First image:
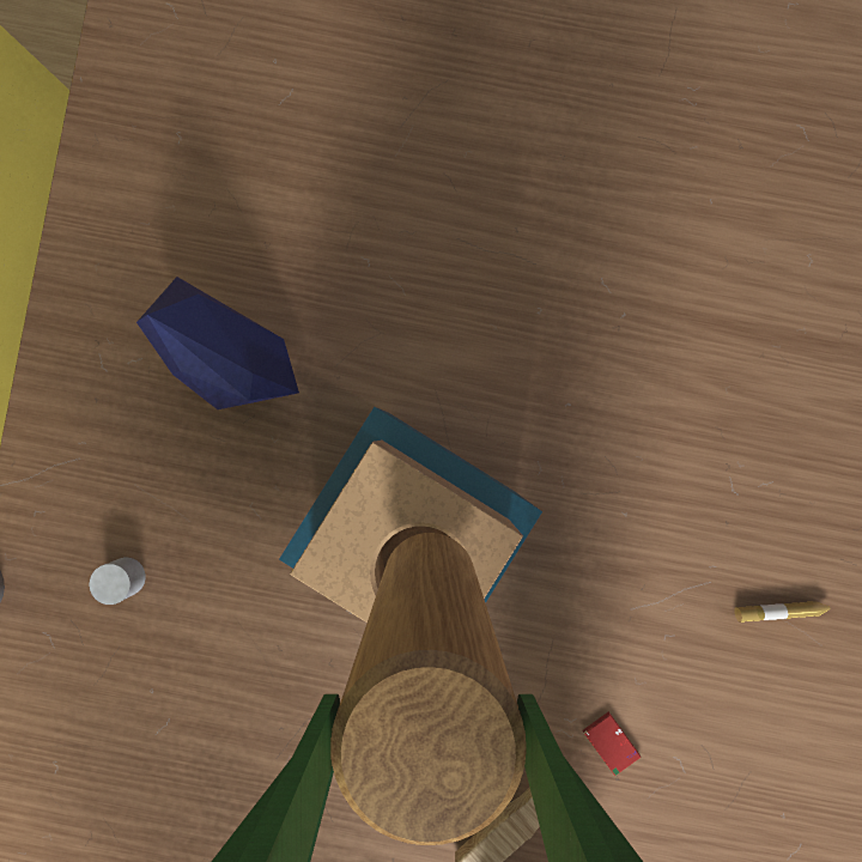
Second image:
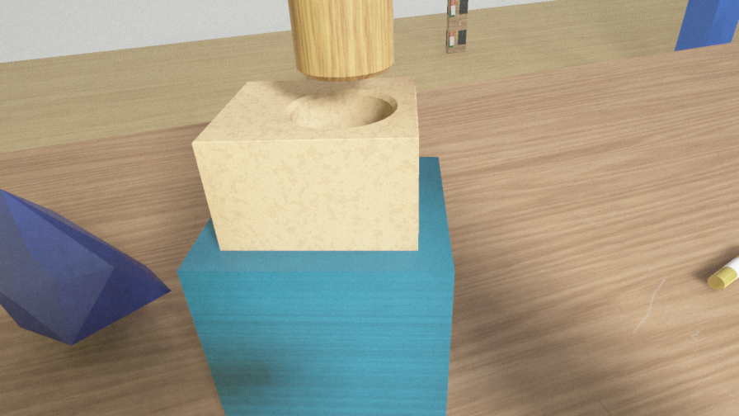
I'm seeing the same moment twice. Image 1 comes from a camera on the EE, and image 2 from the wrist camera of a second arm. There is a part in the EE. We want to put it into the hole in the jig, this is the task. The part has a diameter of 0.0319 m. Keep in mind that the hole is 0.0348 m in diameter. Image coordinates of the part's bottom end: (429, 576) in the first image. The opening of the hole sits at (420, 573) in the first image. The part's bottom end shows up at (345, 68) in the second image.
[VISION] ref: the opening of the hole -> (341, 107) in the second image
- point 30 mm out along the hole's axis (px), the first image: (418, 596)
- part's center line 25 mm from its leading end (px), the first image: (429, 597)
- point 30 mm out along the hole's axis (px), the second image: (333, 11)
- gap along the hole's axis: 12 mm
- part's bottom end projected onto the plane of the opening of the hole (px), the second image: (348, 103)
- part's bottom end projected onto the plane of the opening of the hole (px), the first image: (430, 568)

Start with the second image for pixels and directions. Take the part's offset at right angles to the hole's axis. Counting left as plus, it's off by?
-2 mm

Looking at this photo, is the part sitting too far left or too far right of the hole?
It's sitting too far right.

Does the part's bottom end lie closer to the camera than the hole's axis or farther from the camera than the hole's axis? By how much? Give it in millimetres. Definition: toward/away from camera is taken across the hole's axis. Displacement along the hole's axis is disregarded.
3 mm farther

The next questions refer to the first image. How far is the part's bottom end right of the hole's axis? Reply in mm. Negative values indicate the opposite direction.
3
